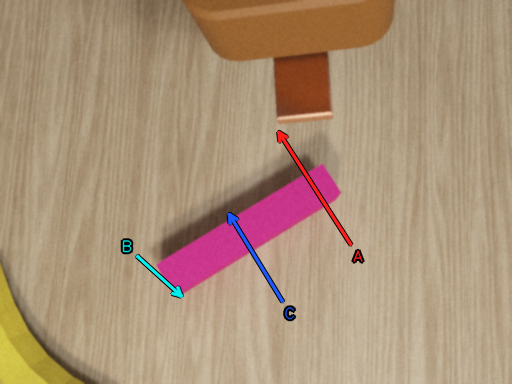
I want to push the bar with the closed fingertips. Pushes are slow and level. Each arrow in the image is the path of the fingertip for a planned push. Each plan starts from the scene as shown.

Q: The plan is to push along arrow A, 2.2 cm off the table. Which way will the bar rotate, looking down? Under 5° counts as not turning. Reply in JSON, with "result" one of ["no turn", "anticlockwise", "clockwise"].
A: {"result": "anticlockwise"}

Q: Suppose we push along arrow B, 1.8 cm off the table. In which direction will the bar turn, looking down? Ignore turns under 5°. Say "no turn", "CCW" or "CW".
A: CCW

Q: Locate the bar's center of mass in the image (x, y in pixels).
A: (249, 231)
